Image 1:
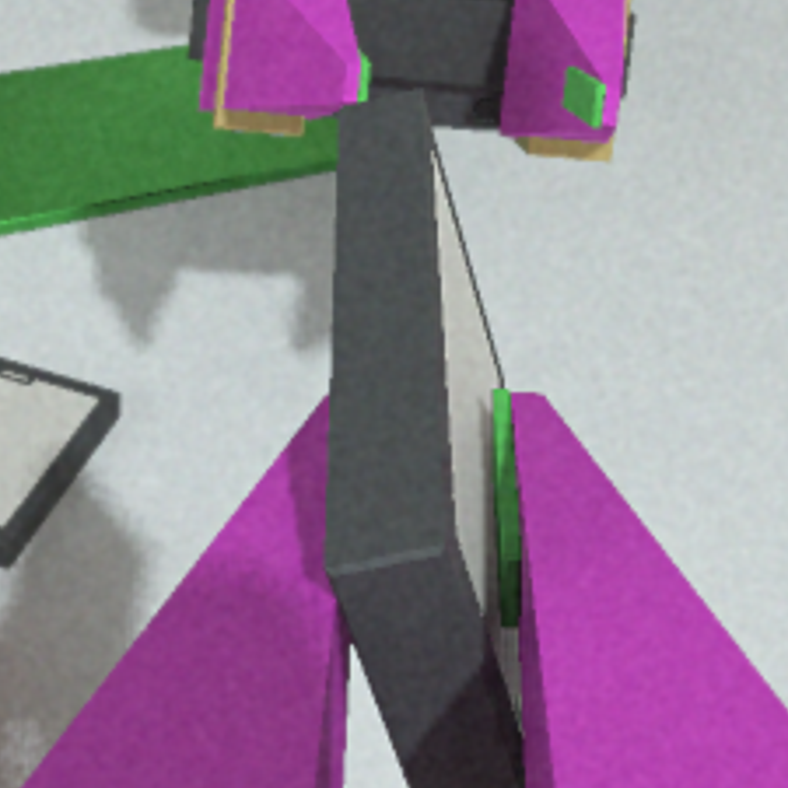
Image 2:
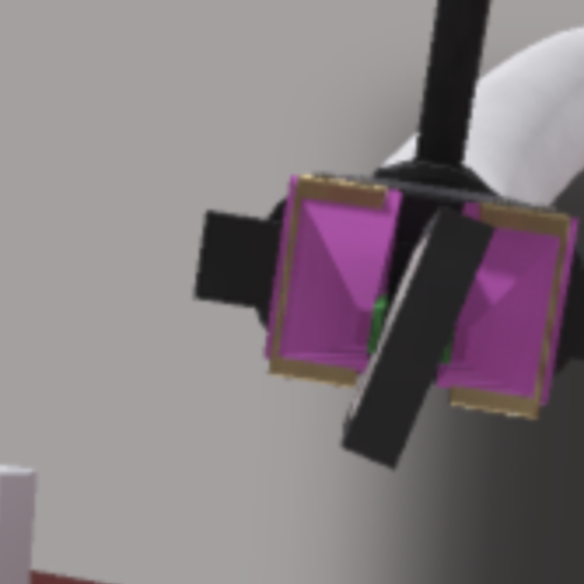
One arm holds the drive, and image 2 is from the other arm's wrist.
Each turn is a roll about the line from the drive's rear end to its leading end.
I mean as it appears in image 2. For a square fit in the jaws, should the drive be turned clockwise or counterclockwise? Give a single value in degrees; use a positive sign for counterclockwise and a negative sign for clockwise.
+14

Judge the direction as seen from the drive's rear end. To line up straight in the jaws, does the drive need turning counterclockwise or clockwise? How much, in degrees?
14° clockwise

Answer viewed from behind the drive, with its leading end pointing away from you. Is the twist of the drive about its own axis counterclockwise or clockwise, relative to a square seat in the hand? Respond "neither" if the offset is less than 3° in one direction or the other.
Counterclockwise
